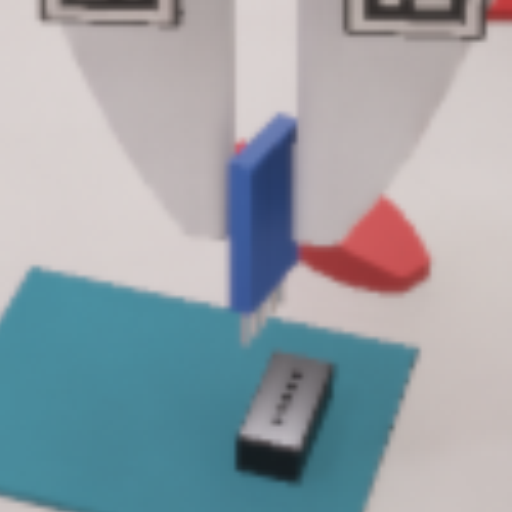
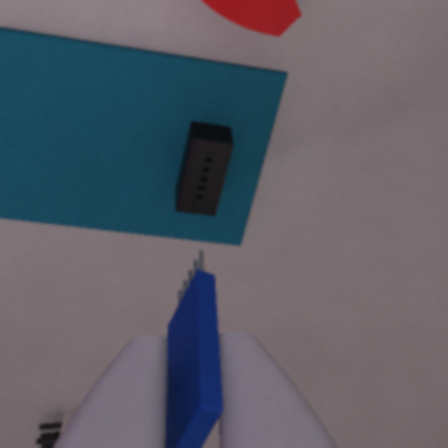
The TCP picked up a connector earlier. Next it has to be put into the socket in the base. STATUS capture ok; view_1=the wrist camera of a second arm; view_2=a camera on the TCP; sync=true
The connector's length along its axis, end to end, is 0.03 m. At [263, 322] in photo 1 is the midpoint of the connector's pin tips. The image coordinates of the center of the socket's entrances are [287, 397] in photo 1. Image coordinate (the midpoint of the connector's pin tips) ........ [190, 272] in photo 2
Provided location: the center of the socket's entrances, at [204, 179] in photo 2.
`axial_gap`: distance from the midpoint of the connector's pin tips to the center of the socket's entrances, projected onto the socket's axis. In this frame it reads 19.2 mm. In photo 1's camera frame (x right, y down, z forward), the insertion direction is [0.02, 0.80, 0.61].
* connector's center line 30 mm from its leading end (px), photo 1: [265, 140]
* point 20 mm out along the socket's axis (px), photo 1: [292, 293]
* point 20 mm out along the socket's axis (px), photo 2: [209, 251]
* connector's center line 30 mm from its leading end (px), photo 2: [192, 442]
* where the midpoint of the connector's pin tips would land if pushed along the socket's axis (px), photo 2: [188, 201]
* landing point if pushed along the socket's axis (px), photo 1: [258, 422]
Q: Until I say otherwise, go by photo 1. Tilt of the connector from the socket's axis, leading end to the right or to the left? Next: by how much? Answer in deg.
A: right, 1 degree
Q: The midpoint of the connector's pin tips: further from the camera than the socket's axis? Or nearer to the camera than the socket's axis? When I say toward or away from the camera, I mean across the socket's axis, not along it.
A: nearer
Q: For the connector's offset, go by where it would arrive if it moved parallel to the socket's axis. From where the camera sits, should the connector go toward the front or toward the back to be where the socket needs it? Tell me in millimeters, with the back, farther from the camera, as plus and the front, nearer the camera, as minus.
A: +6 mm
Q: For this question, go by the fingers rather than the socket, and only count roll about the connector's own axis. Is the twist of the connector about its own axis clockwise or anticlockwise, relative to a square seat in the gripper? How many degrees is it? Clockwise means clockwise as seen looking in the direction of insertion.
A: clockwise, 24 degrees
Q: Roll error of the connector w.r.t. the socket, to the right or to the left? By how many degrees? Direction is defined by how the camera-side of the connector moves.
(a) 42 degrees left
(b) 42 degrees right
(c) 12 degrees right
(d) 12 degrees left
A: d
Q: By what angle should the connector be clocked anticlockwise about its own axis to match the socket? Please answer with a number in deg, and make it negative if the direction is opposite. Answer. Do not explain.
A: +12
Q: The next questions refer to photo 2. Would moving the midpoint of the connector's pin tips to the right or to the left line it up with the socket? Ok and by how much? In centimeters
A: right, 0.4 cm
